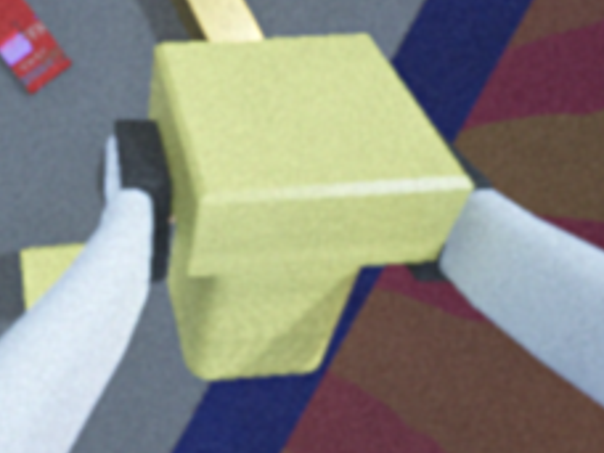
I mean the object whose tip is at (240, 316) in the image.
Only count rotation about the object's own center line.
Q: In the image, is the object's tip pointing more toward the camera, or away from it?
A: Away
